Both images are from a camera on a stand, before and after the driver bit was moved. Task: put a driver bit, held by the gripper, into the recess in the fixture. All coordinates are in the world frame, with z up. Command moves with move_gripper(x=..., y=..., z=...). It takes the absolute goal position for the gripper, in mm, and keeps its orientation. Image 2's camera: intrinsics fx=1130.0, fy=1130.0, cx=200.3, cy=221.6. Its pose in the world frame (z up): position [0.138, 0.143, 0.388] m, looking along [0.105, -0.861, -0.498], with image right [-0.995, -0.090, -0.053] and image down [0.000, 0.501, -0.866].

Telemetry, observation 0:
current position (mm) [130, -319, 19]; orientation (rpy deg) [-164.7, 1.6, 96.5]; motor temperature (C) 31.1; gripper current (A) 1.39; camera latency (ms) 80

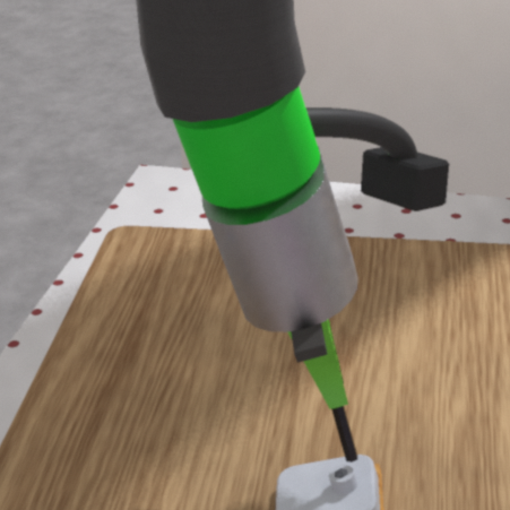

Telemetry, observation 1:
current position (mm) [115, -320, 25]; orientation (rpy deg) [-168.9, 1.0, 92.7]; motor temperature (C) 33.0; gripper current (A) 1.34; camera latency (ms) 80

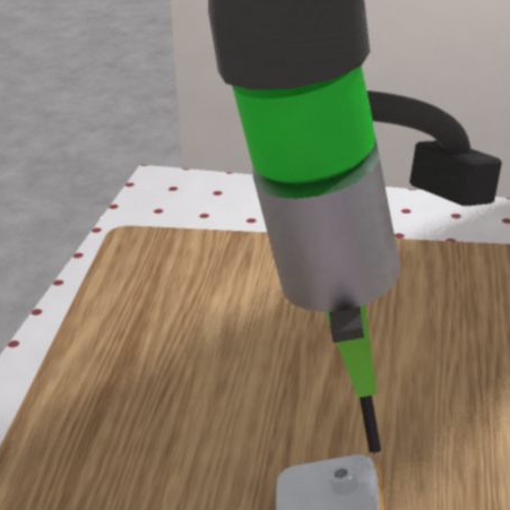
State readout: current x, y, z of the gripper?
[115, -320, 25]
